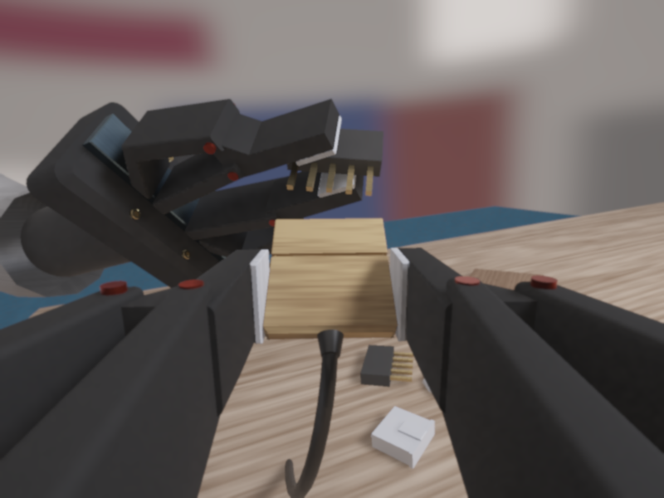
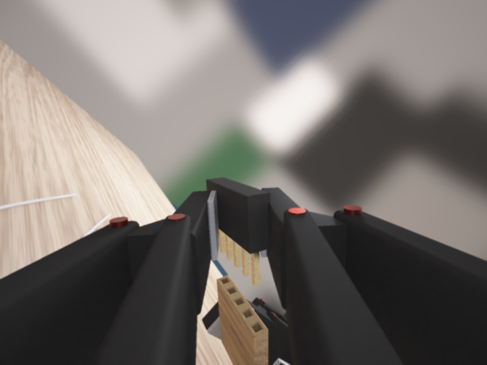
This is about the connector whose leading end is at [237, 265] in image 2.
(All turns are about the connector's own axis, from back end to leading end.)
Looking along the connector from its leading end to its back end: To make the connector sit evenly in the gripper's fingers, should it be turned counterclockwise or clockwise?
counterclockwise
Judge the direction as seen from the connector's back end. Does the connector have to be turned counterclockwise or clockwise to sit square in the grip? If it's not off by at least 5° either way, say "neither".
clockwise
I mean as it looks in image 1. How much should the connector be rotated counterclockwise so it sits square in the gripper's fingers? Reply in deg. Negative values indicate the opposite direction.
25.2
